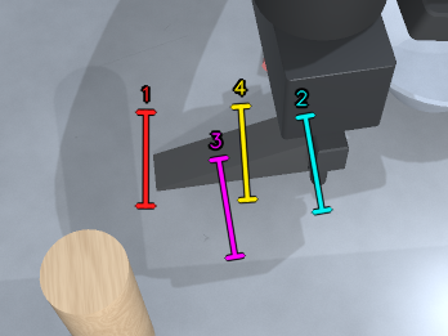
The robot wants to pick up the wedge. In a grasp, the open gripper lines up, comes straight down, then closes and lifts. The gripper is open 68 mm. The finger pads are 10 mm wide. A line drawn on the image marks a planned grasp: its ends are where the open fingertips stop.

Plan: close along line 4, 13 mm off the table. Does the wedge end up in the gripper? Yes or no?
Yes
